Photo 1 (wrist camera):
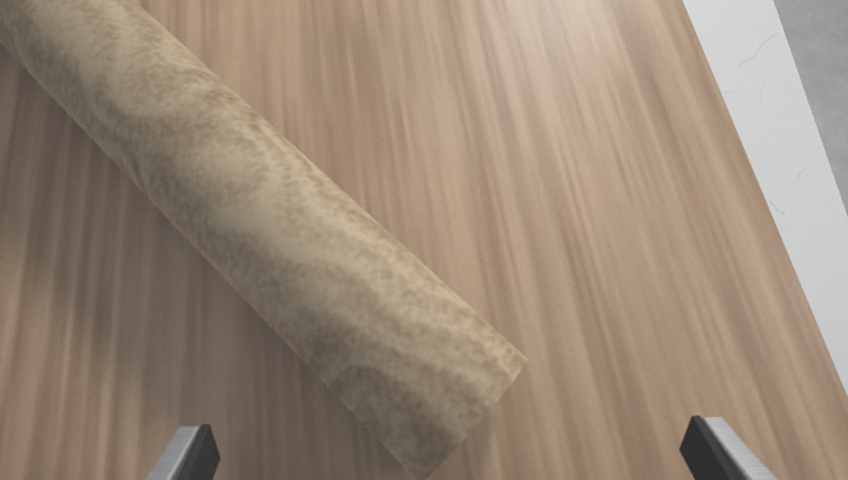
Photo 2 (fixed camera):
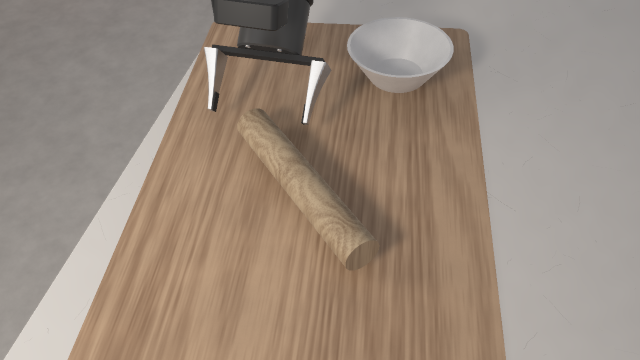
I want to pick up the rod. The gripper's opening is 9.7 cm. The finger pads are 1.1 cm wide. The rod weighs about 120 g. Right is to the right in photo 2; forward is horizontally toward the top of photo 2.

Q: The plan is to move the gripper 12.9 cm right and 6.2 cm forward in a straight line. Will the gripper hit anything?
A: Yes.
